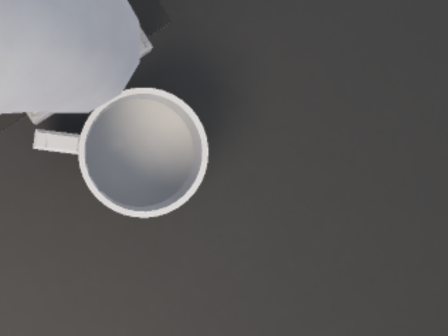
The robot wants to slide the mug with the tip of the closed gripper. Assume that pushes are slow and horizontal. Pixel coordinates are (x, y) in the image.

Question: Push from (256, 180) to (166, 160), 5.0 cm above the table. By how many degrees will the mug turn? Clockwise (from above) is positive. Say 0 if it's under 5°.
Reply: 0
